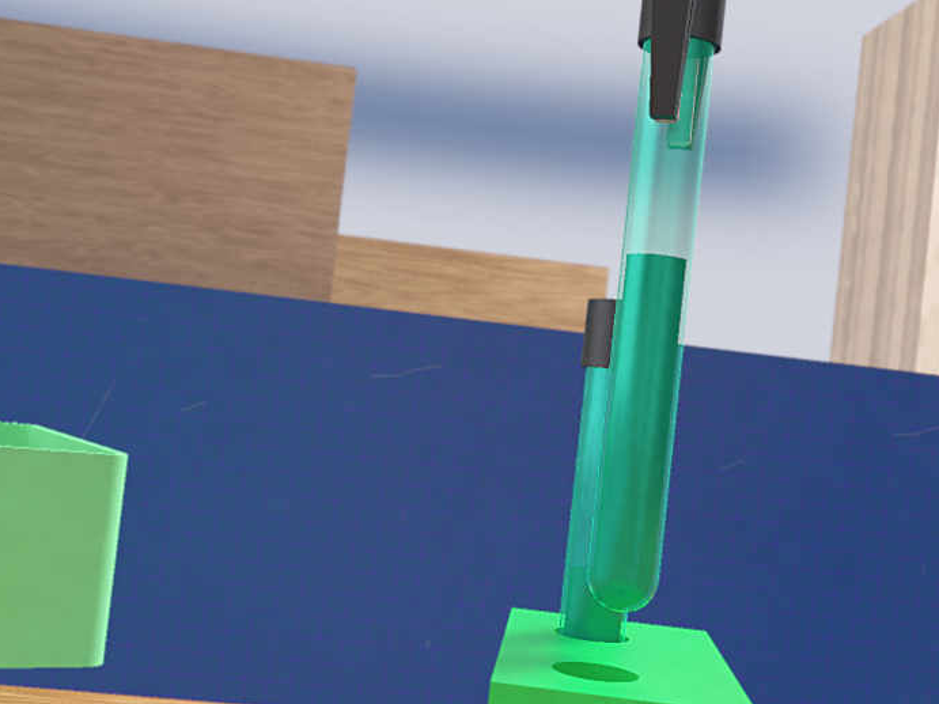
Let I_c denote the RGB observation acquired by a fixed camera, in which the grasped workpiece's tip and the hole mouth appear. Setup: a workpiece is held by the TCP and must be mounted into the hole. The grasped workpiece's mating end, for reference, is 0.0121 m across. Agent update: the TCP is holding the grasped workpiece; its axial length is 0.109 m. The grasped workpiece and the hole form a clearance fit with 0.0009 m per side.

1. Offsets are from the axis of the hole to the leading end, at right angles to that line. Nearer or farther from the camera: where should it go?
nearer
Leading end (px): (619, 610)
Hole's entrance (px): (595, 671)
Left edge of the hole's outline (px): (551, 665)
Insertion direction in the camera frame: [-0.11, 0.99, -0.03]
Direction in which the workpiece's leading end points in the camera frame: [-0.11, 0.99, -0.03]
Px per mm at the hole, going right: 6.5
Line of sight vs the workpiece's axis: 81 deg
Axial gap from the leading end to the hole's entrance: 7 mm
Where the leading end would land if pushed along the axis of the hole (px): (614, 652)
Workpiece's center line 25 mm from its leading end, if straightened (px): (634, 464)
